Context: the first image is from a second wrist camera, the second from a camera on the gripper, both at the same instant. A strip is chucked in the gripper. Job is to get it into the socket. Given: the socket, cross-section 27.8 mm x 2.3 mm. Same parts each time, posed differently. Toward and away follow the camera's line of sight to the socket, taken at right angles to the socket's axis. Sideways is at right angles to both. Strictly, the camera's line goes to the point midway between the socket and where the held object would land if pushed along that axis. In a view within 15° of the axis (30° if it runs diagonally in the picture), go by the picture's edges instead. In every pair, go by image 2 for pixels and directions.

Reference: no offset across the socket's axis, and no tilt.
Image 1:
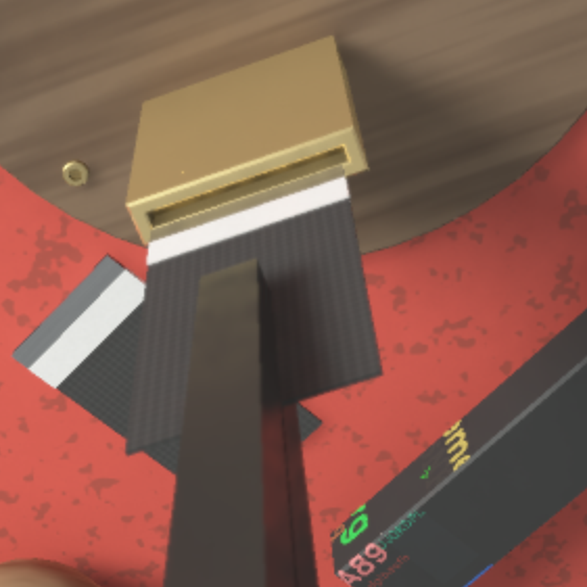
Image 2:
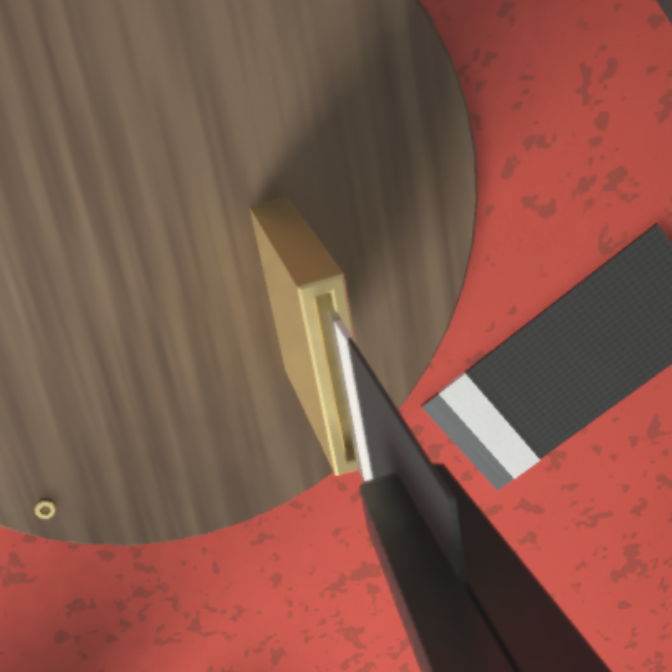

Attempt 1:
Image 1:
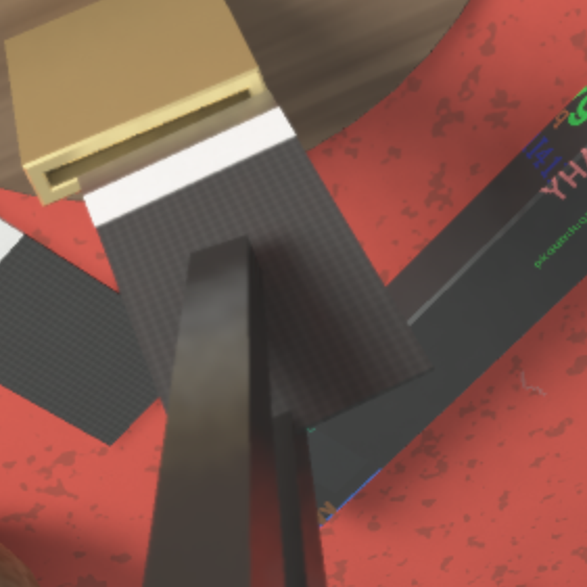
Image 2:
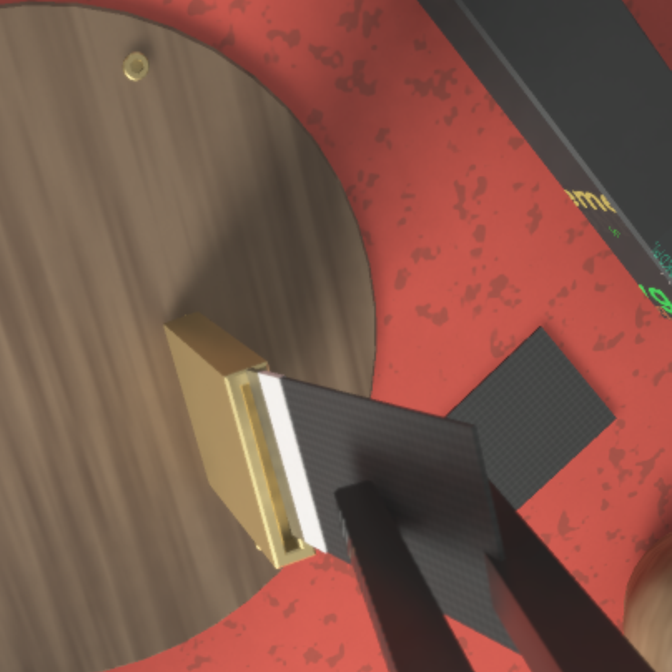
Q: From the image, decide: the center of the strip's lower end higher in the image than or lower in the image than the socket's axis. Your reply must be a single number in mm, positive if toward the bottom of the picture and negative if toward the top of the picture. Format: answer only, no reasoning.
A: -2.9

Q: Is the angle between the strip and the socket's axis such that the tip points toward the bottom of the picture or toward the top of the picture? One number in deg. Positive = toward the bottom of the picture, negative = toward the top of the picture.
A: 6

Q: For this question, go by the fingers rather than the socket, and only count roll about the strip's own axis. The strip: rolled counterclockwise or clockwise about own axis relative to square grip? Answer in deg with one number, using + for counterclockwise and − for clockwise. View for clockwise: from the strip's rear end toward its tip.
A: 2

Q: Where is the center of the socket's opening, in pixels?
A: [272, 469]

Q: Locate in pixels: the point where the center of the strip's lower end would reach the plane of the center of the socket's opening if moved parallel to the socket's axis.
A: [270, 451]

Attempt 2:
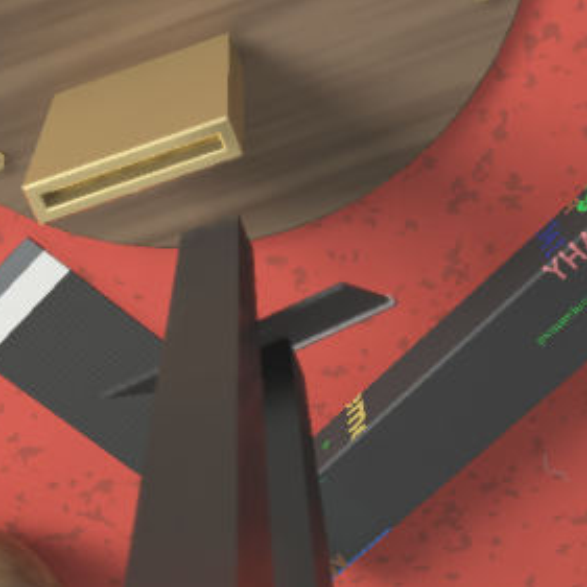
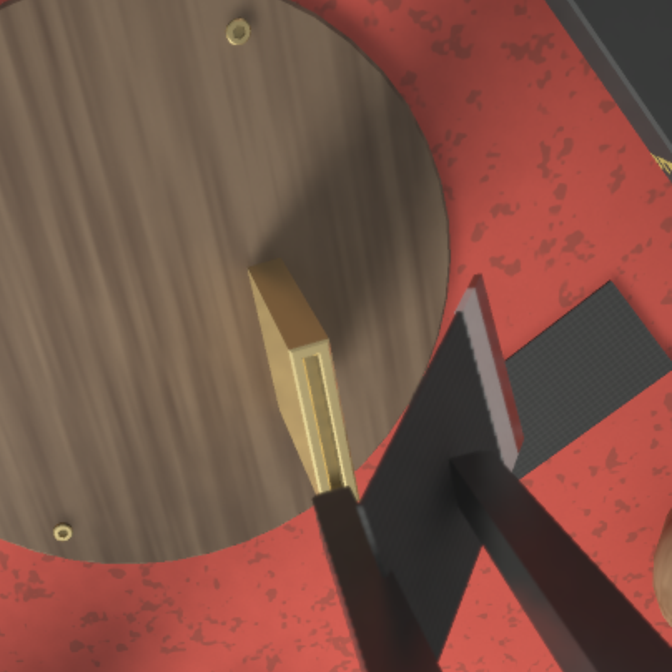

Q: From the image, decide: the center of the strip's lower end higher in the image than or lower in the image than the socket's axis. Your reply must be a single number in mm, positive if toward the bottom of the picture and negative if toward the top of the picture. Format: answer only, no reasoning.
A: -23.7

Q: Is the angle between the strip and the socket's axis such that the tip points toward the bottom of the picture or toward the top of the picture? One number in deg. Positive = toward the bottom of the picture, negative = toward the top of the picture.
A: -11

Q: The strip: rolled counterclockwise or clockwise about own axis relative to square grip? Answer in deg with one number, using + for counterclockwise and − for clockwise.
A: 8

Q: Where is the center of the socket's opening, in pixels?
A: [326, 429]

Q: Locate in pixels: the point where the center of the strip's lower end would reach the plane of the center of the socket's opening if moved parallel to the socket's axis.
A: [441, 294]

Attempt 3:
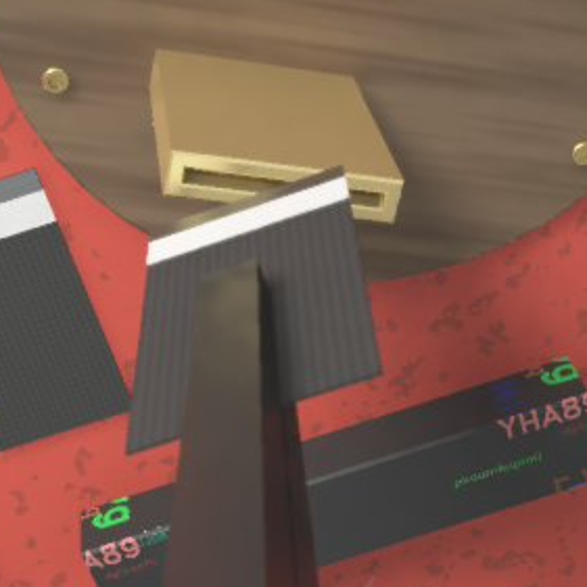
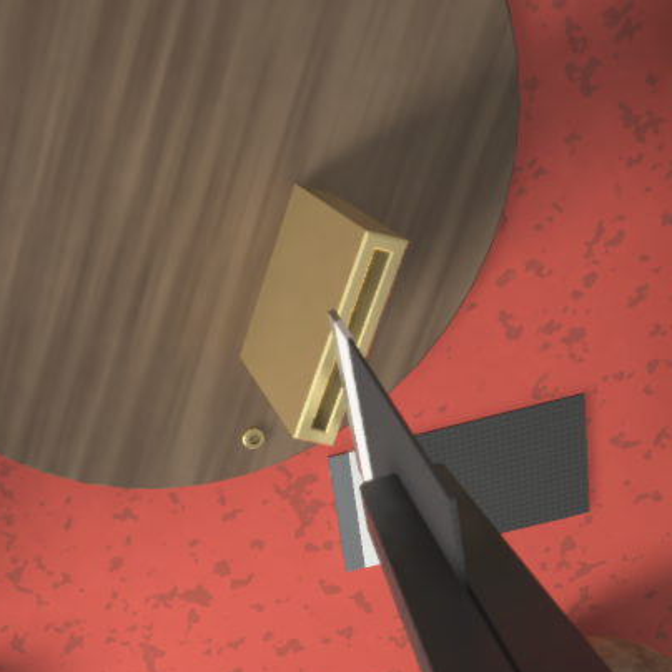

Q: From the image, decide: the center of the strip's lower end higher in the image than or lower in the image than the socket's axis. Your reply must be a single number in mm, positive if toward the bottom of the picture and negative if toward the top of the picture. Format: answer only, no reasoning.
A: 5.6

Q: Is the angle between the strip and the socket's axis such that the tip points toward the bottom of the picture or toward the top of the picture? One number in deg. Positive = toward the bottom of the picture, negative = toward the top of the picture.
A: -6

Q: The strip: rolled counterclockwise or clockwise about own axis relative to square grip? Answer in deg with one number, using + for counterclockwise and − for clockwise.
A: 0

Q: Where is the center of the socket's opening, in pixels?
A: [350, 343]

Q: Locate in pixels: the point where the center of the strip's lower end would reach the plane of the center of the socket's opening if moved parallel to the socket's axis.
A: [336, 380]

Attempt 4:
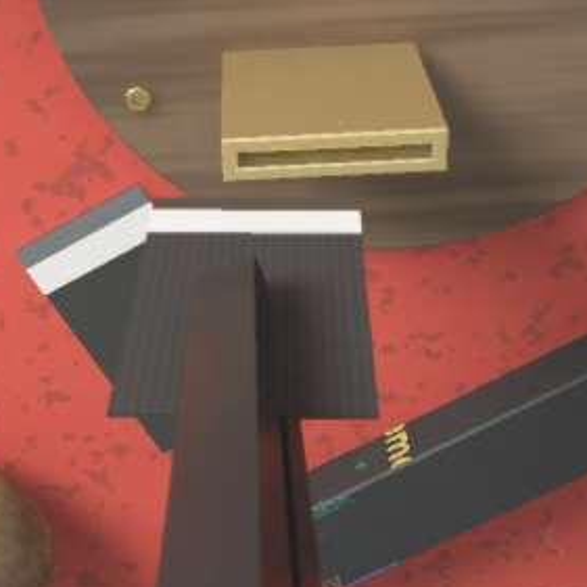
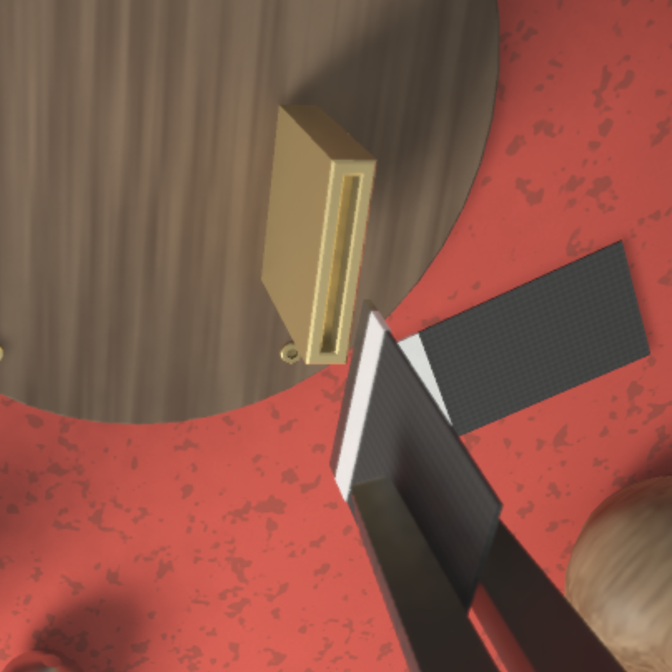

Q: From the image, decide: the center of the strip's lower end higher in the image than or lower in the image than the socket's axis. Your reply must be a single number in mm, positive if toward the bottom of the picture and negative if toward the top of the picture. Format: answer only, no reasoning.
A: 11.4

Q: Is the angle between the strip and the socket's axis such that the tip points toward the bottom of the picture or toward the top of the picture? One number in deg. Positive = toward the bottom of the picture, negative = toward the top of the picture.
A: -2

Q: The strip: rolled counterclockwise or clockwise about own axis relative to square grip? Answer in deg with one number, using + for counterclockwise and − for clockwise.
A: -20

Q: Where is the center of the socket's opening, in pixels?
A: [340, 268]

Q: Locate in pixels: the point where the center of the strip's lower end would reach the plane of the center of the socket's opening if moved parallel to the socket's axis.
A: [321, 338]

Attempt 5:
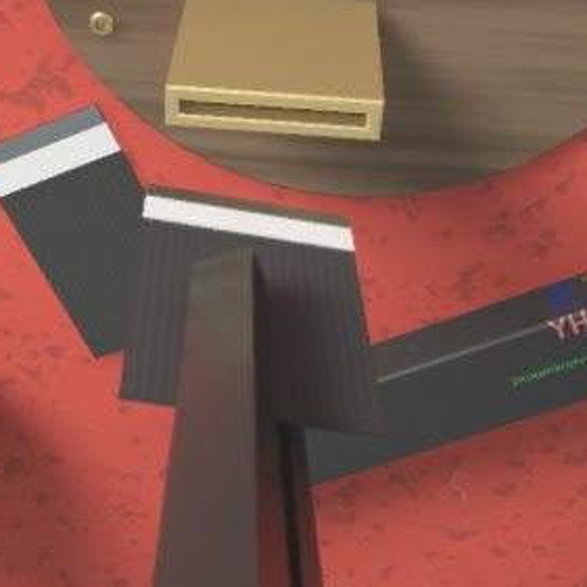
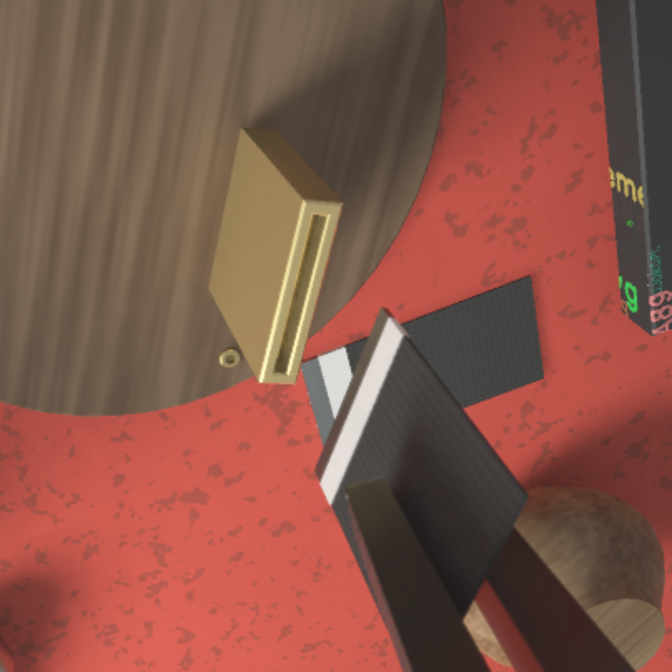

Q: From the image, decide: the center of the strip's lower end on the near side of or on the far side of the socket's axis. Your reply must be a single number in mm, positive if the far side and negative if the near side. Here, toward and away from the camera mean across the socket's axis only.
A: 1.6

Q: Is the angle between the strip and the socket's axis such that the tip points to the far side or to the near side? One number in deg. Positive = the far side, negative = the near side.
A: 6

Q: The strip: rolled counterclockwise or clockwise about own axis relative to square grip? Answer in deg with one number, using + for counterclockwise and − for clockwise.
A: -31

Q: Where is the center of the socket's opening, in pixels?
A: [300, 298]

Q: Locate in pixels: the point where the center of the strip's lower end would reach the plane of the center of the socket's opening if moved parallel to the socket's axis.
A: [295, 311]
